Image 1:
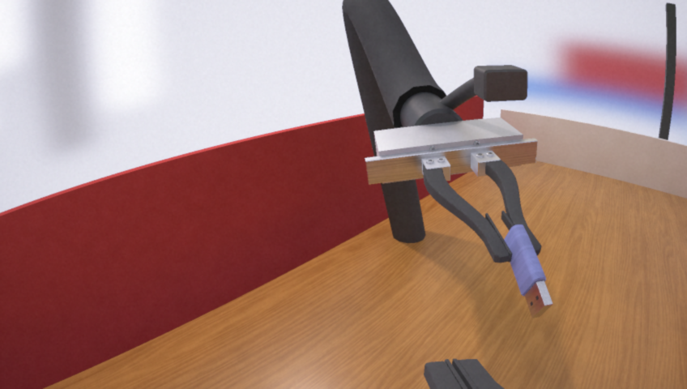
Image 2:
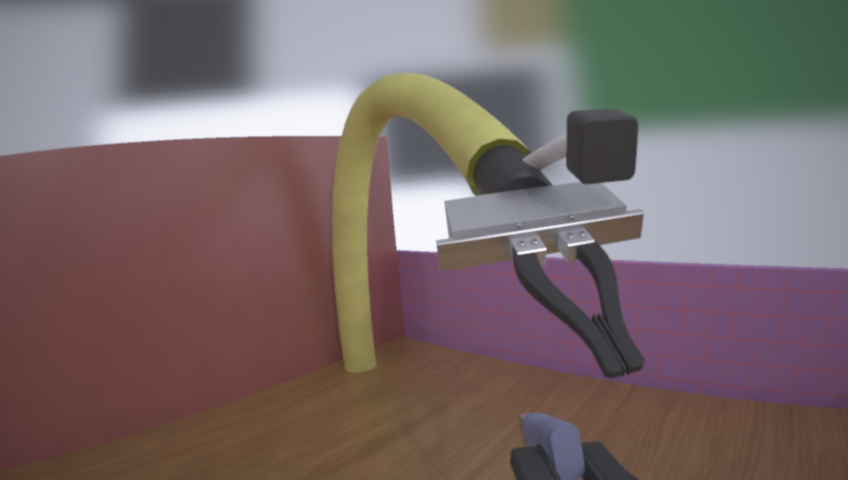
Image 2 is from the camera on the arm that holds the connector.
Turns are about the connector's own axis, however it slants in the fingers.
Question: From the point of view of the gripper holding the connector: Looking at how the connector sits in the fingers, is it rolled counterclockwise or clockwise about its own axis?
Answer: counterclockwise
